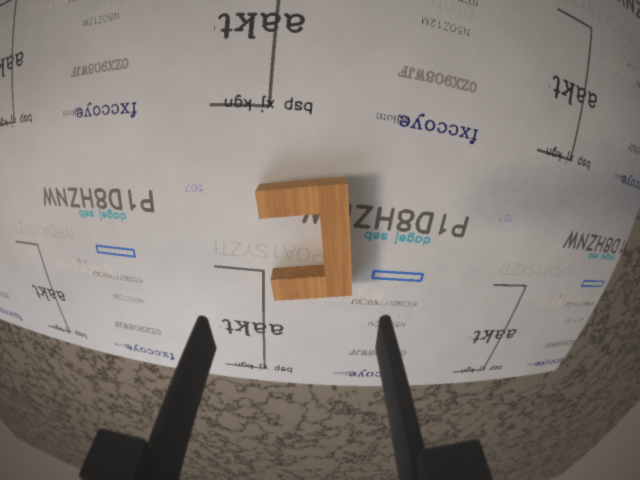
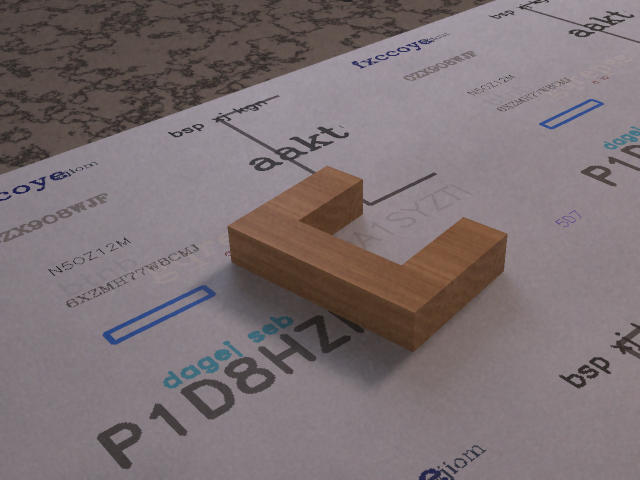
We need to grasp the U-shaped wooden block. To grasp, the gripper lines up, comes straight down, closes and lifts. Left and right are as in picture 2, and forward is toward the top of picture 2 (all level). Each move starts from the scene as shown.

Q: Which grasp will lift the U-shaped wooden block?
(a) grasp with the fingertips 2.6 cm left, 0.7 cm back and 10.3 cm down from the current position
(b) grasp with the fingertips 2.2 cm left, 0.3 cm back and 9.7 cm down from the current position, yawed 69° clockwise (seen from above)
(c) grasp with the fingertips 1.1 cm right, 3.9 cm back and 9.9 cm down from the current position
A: (a)

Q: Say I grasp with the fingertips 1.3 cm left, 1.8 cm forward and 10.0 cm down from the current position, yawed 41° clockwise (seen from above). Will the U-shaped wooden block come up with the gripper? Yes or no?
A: No
